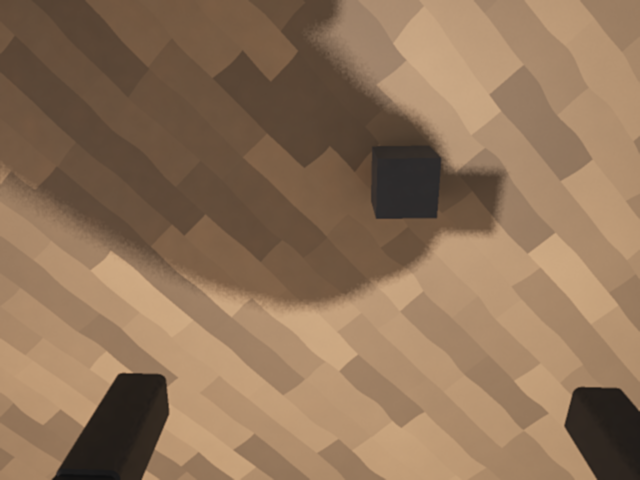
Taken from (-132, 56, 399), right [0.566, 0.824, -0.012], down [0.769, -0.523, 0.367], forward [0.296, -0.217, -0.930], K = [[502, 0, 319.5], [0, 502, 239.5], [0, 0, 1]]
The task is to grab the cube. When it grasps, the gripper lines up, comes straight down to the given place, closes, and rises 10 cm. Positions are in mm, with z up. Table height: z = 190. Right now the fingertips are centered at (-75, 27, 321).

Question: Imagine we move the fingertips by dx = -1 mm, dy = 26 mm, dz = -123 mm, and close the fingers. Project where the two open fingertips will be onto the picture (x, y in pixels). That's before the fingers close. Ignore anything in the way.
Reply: (303, 166) and (490, 171)

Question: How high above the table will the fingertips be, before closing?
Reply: 8 mm

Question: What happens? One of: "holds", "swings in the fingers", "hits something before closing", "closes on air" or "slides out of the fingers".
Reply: holds
